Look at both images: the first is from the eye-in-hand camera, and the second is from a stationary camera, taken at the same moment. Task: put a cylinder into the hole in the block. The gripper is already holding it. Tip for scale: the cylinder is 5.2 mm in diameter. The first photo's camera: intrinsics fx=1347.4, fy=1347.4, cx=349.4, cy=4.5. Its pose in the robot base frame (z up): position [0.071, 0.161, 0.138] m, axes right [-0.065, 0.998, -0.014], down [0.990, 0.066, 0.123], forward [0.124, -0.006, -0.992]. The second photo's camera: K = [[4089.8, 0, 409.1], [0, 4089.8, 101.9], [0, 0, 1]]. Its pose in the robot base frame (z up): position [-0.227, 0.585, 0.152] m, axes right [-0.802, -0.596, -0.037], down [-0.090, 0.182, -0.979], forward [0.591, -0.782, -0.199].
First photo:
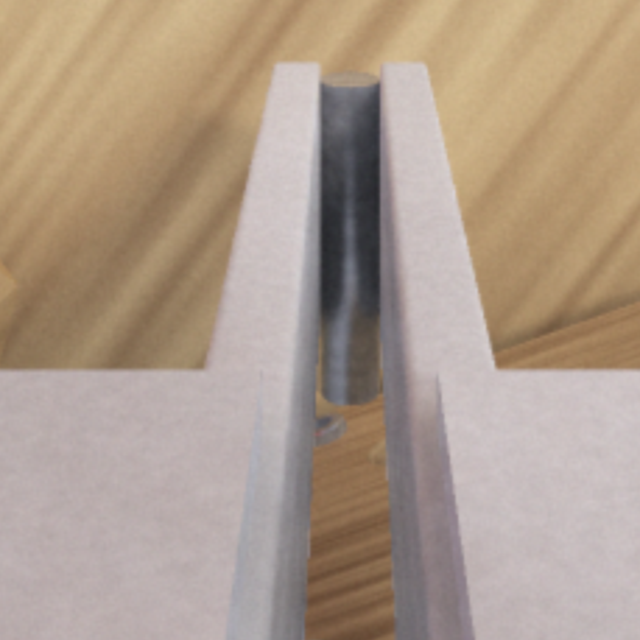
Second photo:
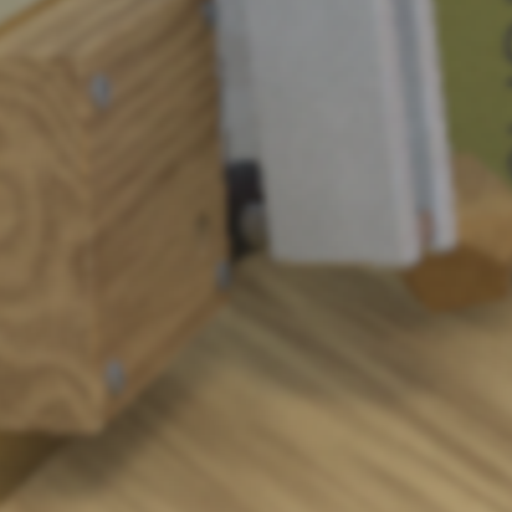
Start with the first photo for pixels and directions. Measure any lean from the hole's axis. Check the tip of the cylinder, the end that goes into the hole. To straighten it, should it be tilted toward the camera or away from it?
Toward the camera
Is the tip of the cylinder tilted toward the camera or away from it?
away
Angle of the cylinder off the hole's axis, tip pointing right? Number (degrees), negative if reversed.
-19.7
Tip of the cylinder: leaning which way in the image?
Left
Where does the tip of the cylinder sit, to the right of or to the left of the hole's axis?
left
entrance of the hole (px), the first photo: (398, 446)
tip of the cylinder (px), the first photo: (349, 391)
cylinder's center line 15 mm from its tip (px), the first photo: (349, 229)
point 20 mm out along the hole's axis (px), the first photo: (318, 241)
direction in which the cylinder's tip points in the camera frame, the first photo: [0.00, 0.98, 0.20]
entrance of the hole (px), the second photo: (202, 233)
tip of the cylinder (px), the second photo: (253, 223)
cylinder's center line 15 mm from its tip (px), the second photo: (344, 225)
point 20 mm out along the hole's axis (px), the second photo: (345, 235)
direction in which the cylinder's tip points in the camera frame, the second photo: [-0.83, 0.00, 0.55]
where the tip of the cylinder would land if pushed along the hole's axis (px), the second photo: (206, 222)
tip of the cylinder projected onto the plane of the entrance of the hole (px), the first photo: (376, 460)
